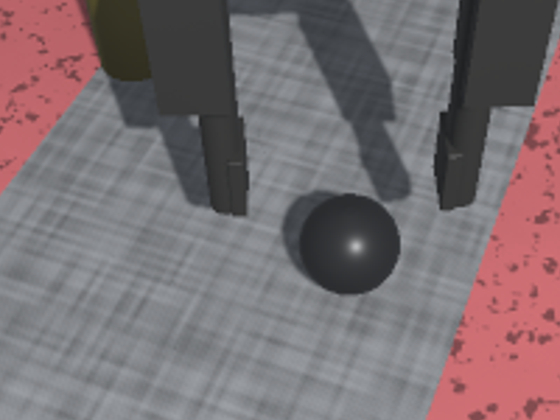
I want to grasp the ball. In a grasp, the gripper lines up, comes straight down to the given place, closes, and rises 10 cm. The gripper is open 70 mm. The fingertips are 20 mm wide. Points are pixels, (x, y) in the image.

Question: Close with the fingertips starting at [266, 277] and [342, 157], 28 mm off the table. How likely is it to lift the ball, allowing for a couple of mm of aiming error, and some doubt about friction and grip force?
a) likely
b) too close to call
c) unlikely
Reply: b
